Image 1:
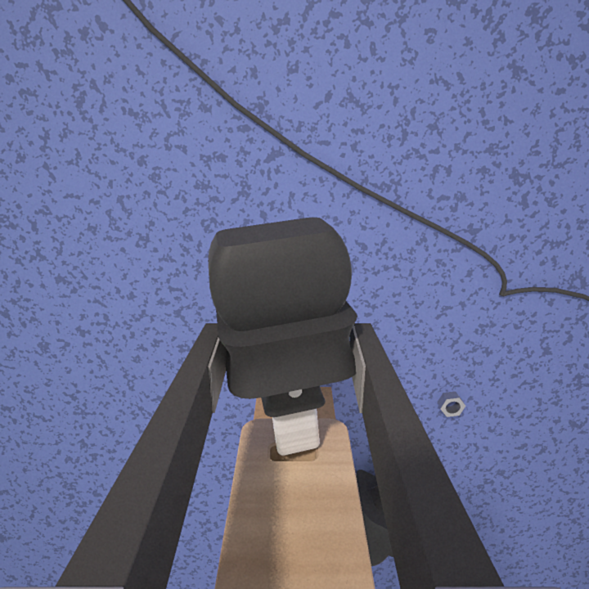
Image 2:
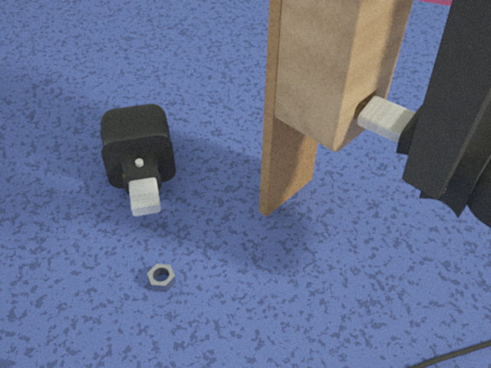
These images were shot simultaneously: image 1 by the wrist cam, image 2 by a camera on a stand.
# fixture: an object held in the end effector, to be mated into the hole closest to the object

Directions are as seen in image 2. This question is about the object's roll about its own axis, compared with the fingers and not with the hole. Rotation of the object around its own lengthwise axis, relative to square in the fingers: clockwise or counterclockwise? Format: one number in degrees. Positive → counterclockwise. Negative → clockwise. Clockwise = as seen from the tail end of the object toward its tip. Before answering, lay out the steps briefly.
Across its tip, its midline runs from (357, 120) to (374, 99)
Square in the fingers, that would run from (358, 118) to (374, 102)
So it's rolled about 12° counterclockwise
Answer: 12
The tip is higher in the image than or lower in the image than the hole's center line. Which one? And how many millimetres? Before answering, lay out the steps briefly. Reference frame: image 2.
Tip at (366, 110), hole at (366, 104)
Gap along the axis ≈ 1.7 mm
Pushed straight in, it lands at (363, 108)
Its miss has a component of 4.9 px down in the image
Scale that way ≈ 2.28 px/mm
Offset = 4.9 / 2.28 = 2.1 mm
Answer: lower, 2.1 mm
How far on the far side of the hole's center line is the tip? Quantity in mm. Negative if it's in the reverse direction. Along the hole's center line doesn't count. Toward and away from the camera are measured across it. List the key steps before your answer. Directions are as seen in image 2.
Image 2: tip at (366, 110), hole at (366, 104)
Image 1: tip at (298, 445), hole at (292, 451)
Let g be the gap along the axis, d the offset away from image 2's camera, and s the offset downward in image 2
s ≈ 2.2 mm
In image 2 it looks 1.3 mm out along the axis: 0.93 g + 0.36 d = 1.3
In image 1 it looks 1.9 mm across the axis (right is positive): -0.77 d + 0.64 s = 1.9
Solving: g = 1.6 mm, d = -0.6 mm
Answer: -0.6
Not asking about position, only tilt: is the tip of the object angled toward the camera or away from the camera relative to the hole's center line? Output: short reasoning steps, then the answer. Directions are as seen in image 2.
If it were straight, the object would be seen about 69° from end-on
It's seen about 73° from end-on
Its tail end leans 73 - 69 = 4° away from the camera, so its tip points toward the camera
Answer: toward
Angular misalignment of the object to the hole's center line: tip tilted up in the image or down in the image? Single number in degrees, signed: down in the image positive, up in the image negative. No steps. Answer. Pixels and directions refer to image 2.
4
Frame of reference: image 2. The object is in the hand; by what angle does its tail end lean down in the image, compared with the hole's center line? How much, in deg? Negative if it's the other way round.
-4
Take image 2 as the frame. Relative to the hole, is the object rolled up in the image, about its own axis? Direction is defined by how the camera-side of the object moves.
no
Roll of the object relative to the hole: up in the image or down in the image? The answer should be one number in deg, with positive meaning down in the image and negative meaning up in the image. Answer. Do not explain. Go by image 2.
12
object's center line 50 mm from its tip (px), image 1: (284, 325)
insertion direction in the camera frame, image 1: [0.00, 0.92, 0.39]
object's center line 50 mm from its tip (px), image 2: (475, 158)
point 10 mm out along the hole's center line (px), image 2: (385, 114)
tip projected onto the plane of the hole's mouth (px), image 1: (298, 448)
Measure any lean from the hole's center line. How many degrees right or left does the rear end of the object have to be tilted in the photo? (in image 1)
5° right.
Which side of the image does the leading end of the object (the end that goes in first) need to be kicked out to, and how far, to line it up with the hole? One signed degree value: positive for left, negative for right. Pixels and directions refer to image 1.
5°
